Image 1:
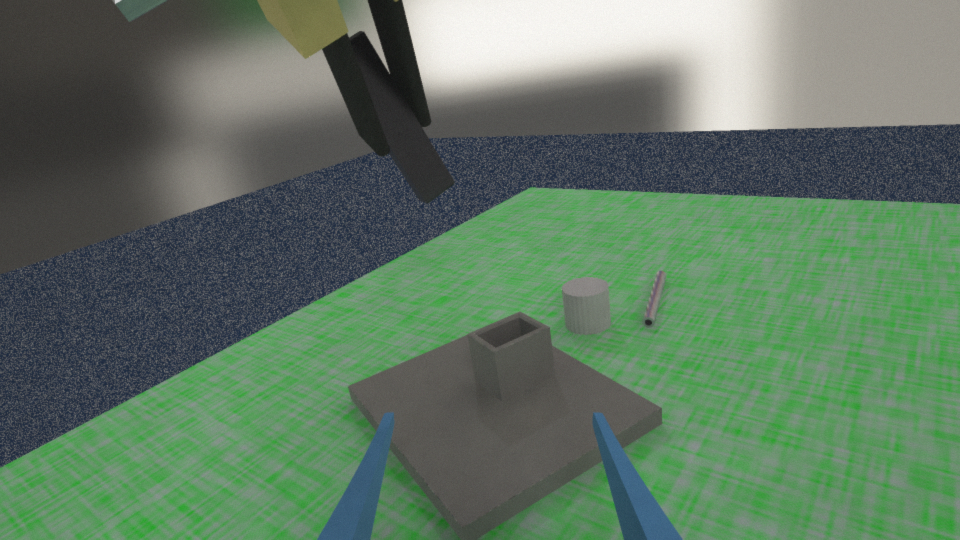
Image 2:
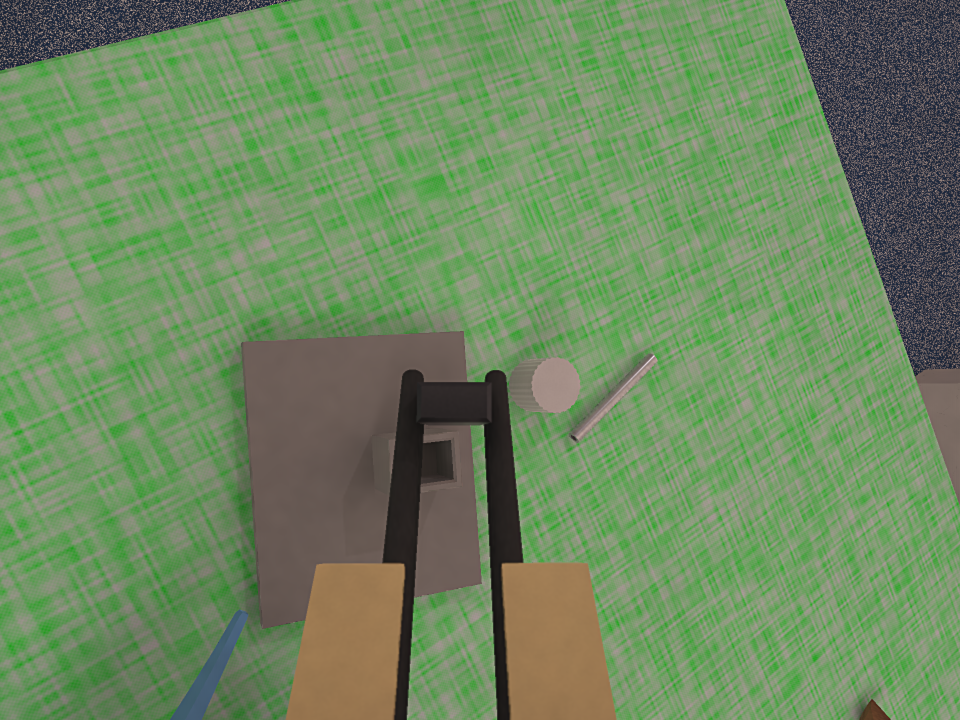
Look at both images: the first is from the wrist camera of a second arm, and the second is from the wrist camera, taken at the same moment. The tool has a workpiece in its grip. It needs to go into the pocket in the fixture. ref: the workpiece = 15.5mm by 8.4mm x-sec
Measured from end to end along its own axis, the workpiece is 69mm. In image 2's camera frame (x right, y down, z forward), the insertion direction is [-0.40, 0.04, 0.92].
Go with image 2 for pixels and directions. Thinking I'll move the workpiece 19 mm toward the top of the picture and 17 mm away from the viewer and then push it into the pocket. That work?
Not yet. That move goes the wrong way. Swing the workpiece's back end 21° away from the viewer, pivoting on its leading end. Turn it 5° anticlockwise, as seen from its back end. Shift the workpiece 19 mm toward the bottom of the picture and 17 mm away from the viewer. Then slide it straight in.
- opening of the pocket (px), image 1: [507, 330]
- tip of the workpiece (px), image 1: [438, 193]
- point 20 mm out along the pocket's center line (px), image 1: [501, 289]
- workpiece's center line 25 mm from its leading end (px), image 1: [406, 142]
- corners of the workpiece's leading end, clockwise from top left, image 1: [423, 201], [447, 183], [453, 184], [428, 203]
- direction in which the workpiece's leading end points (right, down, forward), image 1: [0.48, 0.76, 0.43]
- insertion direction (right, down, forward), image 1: [0.15, 0.92, 0.37]
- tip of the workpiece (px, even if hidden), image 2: [454, 411]
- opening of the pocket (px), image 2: [426, 463]
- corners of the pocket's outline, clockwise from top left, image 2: [396, 446], [451, 440], [454, 479], [399, 487]
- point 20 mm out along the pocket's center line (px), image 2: [443, 468]
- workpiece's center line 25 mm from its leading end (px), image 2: [454, 408]
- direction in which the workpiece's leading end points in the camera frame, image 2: [-0.04, 0.10, 0.99]
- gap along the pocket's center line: 62 mm
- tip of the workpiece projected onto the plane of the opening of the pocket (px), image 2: [395, 406]
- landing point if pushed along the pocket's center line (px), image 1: [461, 321]
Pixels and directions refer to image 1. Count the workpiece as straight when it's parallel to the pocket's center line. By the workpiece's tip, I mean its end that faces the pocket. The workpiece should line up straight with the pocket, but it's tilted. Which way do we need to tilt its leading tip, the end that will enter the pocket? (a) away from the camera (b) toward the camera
b
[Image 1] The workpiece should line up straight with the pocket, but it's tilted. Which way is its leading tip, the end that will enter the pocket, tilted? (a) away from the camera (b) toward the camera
a
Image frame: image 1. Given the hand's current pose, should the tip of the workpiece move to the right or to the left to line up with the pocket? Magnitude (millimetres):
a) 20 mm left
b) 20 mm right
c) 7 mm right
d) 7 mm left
b
